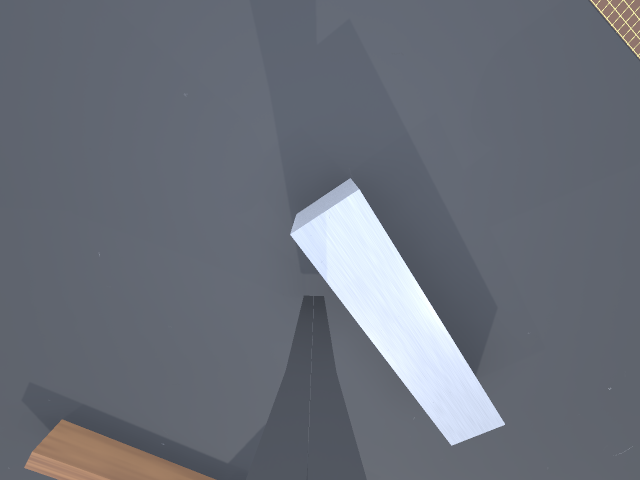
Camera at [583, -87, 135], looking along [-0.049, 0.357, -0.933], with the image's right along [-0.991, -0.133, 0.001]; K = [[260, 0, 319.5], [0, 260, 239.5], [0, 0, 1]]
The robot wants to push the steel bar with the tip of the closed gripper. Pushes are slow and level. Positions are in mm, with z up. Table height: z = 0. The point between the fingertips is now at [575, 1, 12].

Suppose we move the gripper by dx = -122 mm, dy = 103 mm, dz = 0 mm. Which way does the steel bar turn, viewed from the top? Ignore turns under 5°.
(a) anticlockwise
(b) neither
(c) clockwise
b
